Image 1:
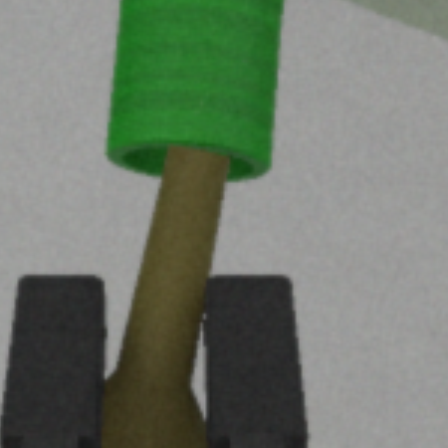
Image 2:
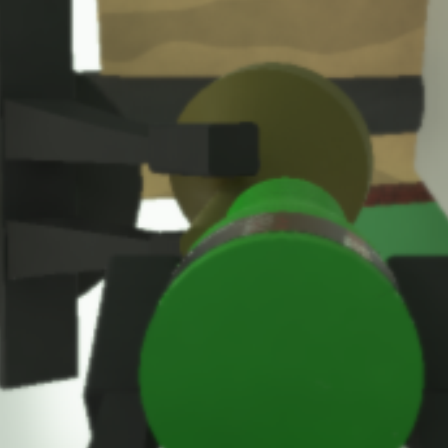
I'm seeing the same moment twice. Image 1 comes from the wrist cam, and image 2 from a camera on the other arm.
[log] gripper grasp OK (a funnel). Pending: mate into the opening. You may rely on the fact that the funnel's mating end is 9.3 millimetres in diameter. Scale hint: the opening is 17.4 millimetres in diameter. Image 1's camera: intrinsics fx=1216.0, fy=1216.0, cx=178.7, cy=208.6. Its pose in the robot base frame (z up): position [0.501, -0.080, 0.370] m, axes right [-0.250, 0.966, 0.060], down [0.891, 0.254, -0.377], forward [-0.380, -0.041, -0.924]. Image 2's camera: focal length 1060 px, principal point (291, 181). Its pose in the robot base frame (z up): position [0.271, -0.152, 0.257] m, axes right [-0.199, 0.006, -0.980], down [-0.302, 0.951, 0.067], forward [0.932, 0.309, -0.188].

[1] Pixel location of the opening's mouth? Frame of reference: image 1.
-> (187, 164)
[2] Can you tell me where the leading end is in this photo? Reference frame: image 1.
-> (199, 151)
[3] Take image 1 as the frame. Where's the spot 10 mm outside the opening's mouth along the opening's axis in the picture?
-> (181, 239)
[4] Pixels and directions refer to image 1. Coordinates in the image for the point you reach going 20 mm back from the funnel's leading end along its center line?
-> (165, 316)
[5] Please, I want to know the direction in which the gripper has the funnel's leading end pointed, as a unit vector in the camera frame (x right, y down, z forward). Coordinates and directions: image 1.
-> [0.20, -0.98, 0.00]
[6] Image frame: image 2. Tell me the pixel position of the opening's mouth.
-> (285, 240)
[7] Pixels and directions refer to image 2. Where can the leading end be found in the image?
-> (200, 246)
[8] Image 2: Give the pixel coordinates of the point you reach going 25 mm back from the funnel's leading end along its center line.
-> (234, 206)
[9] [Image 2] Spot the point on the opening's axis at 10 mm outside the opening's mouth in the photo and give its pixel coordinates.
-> (285, 229)
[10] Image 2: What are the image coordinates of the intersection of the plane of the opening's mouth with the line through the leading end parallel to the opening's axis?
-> (199, 249)
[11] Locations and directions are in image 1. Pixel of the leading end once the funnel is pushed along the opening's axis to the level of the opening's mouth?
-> (201, 137)
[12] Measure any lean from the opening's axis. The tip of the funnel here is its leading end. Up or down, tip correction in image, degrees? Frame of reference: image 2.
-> Up 7°
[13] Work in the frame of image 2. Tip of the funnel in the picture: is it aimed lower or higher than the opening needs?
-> lower
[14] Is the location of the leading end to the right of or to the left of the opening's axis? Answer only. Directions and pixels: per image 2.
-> Left
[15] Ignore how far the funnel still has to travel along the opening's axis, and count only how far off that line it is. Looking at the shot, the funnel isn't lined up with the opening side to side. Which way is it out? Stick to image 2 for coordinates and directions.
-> Left
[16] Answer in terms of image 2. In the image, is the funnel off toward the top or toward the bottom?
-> Bottom
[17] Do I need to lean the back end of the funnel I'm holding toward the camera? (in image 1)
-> Yes.
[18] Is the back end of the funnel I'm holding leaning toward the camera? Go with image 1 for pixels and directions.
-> No.
